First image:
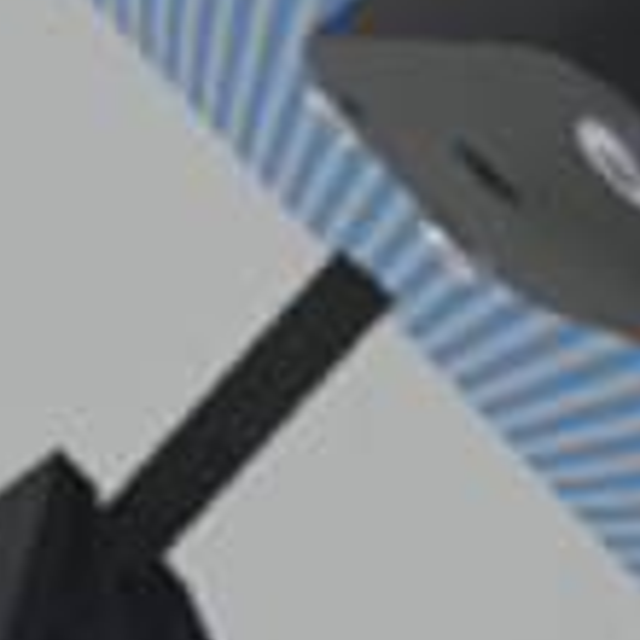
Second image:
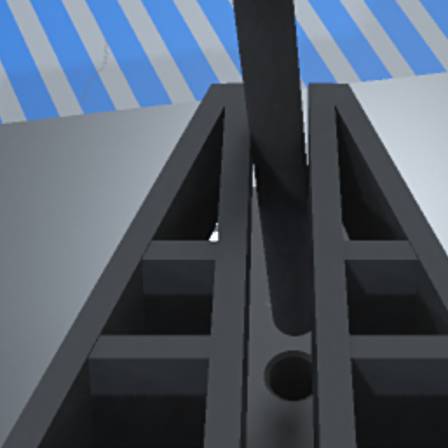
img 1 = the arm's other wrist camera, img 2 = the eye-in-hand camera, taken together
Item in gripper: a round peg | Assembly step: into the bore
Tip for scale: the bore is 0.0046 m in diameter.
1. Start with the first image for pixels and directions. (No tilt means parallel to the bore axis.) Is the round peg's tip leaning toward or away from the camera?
It's leaning away from the camera.
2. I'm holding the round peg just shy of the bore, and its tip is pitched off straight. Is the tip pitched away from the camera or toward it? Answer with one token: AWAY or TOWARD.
AWAY
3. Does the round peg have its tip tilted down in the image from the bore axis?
No
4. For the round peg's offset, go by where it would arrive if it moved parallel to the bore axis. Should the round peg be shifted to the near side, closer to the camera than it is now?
Yes
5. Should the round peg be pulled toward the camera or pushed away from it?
pulled
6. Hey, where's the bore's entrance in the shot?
(489, 179)
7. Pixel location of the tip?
(365, 276)
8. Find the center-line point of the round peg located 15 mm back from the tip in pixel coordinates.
(167, 494)
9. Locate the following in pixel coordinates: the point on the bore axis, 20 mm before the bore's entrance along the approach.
(198, 448)
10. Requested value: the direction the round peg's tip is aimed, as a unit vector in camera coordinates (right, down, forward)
[0.68, -0.74, 0.05]
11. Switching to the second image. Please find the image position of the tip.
(295, 315)
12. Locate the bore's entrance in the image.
(293, 376)
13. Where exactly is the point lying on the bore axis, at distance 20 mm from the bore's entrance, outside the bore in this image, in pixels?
(295, 242)
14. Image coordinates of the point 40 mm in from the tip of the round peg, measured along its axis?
(265, 19)
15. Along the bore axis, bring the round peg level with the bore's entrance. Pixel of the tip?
(295, 364)
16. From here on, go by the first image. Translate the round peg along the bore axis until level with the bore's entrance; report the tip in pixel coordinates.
(477, 173)
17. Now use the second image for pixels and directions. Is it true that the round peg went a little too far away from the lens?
Yes
